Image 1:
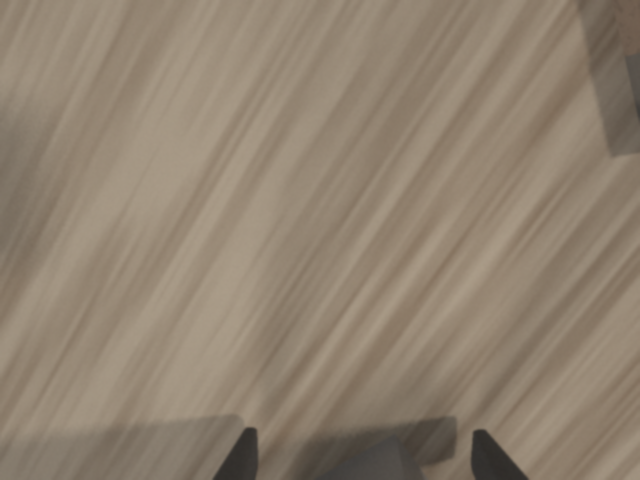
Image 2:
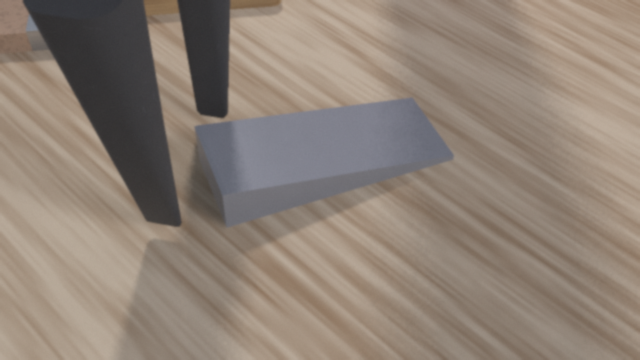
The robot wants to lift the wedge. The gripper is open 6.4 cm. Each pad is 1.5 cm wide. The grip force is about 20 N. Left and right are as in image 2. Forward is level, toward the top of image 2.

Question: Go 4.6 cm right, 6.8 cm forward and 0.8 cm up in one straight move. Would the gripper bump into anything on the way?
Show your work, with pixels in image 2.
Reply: Path of the gripper's tip: (190, 165) to (295, 55)
Height above the table: 0.7 cm to 1.5 cm
After 2.2 cm, a finger hits the wedge at (212, 169).
Answer: Yes
